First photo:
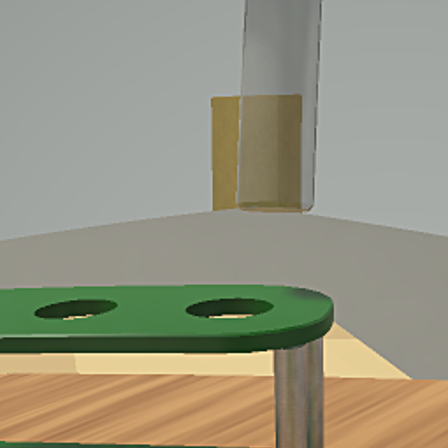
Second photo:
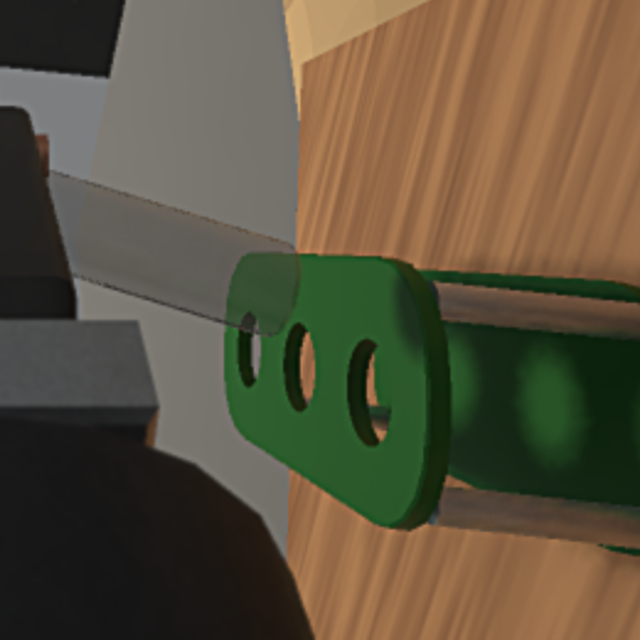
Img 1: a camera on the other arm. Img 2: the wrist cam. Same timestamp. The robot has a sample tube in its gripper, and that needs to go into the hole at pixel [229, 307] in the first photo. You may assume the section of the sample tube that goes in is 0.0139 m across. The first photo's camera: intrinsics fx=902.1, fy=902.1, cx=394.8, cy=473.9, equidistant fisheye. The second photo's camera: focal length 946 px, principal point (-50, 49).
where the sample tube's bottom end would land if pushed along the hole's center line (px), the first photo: (276, 291)
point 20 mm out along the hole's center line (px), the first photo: (226, 190)
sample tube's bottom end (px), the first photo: (274, 210)
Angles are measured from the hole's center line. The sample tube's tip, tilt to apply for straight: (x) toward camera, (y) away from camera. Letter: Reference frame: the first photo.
y
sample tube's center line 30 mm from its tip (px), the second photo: (82, 229)
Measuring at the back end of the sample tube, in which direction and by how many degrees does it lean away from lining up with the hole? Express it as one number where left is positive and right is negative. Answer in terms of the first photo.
-3°
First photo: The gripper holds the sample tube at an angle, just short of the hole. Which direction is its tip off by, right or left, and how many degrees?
Left, 3 degrees
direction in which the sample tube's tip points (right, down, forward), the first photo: [-0.03, 0.98, 0.22]
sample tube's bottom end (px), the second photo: (282, 291)
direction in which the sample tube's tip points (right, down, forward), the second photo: [0.96, 0.29, -0.05]
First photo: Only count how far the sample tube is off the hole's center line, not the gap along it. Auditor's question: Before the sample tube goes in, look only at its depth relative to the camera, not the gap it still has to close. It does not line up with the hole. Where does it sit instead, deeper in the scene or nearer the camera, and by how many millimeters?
Deeper in the scene, 12 mm
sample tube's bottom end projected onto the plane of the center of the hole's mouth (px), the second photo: (387, 302)
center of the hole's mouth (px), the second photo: (368, 391)
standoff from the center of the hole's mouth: 15 mm
